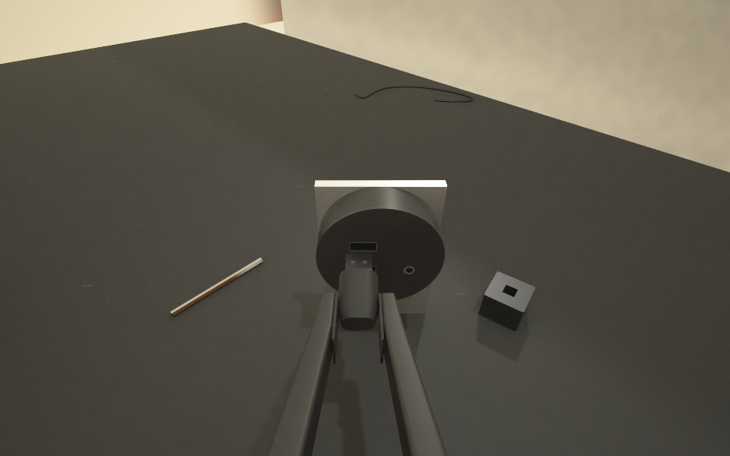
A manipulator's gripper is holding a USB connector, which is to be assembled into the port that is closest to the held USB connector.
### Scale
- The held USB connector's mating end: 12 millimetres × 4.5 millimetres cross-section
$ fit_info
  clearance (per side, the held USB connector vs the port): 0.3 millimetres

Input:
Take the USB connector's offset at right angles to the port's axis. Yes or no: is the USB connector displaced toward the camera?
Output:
Yes
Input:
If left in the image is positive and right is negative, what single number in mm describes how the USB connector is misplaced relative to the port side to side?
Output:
+2 mm
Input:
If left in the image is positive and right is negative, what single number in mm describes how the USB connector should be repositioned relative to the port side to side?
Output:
-2 mm
